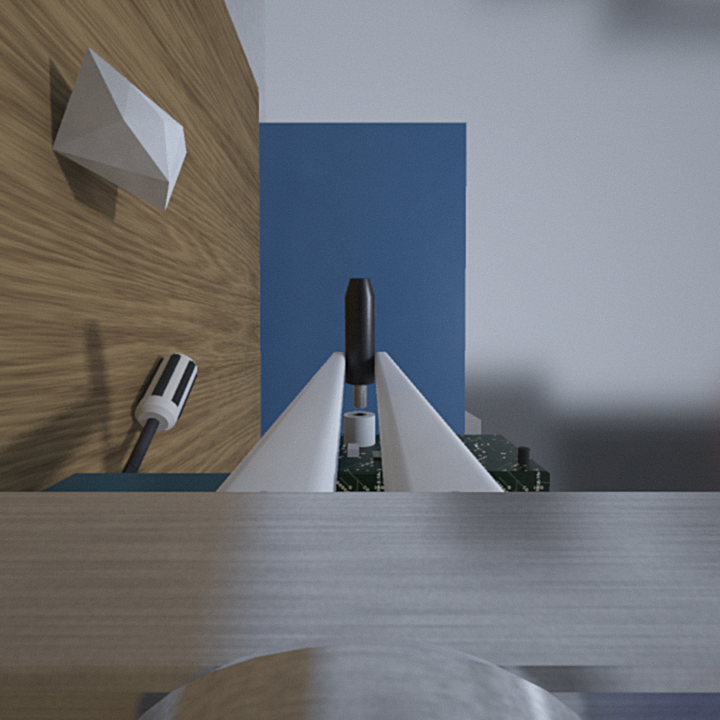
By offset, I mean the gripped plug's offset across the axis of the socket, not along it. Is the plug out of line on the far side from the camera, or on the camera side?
On the camera side, 3.2 mm.
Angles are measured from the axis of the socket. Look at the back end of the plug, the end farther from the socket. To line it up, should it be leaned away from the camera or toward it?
Away
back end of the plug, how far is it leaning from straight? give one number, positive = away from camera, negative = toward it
-7°
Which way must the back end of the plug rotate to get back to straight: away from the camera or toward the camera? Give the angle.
Away from the camera, 7°
